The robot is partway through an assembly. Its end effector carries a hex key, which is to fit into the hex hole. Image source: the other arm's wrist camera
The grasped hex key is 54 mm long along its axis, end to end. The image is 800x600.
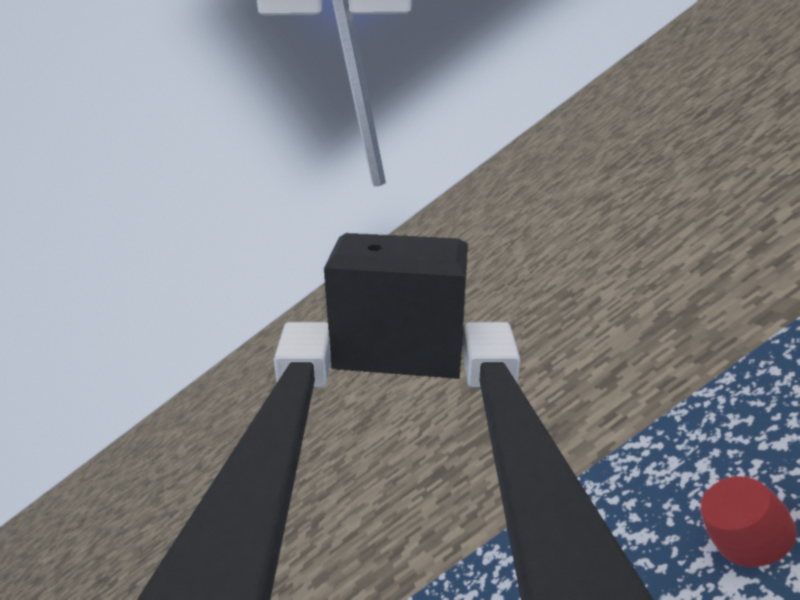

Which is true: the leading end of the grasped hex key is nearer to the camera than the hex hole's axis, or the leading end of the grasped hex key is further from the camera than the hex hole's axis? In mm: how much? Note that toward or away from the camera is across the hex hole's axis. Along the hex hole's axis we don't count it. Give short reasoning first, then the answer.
Tip at (379,184), hex hole at (374,247)
Gap along the axis ≈ 14.6 mm
Pushed straight in, it lands at (380,248)
Its miss has a component of 0.7 px nearer to the camera
Scale that way ≈ 2.06 px/mm
Offset = 0.7 / 2.06 = 0.3 mm
Final answer: Nearer, 0.3 mm
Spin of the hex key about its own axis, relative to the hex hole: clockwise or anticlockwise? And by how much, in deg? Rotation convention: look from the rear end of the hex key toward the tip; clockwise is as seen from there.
Unclear from this view: probably between 13° clockwise and 18° anticlockwise. I'd look again from closer, or from another side.
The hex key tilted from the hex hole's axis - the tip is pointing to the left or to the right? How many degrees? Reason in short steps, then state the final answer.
Tip at (379,184)
30 mm back along its center line: (346,27)
If it were straight, that would be at (375,25)
The difference has a component of 29.0 px to the left
At about 5.56 px/mm, that's 29.0 / 5.56 = 5.2 mm
Its rear end leans asin(5.2 / 30) = 10° that way, so its tip points to the right
Final answer: Right, 10°
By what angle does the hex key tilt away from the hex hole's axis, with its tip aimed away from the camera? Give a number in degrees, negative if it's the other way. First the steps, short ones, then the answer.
If it were straight, the hex key would be seen about 69° from end-on
It's seen about 71° from end-on
Its rear end leans 71 - 69 = 2° further from the camera, so its tip points nearer to the camera
Final answer: -2
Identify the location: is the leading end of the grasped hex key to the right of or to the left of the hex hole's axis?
Right
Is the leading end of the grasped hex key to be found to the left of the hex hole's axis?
No
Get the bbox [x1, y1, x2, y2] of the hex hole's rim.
[367, 244, 382, 251]
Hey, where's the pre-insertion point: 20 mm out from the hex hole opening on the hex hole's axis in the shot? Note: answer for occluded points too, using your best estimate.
(372,158)
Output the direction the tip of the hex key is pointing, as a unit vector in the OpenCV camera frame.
[0.18, 0.85, 0.49]
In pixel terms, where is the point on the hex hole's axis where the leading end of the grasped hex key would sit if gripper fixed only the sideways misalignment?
(372,183)
